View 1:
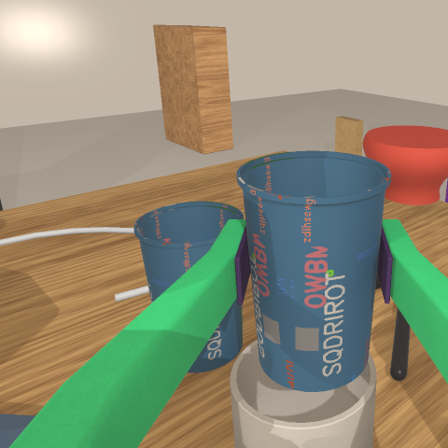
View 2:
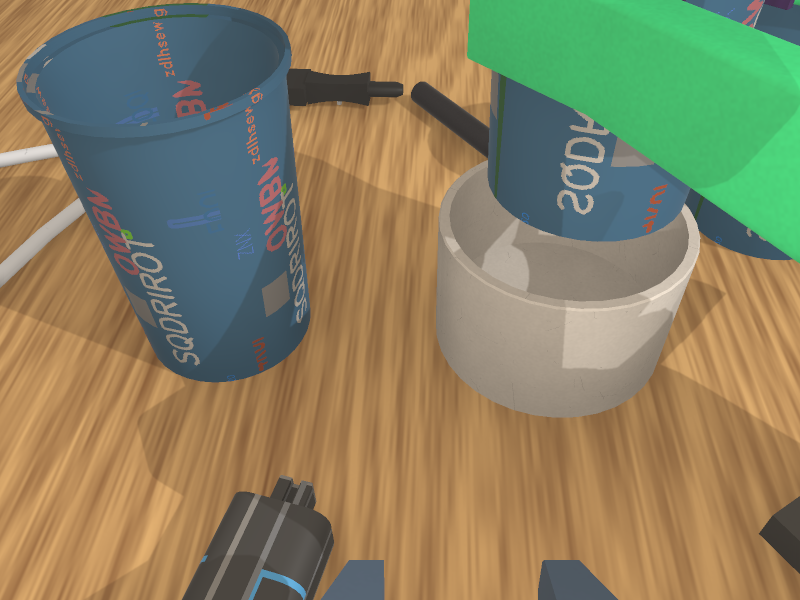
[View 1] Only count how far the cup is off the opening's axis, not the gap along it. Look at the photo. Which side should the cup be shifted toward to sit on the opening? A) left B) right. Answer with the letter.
A
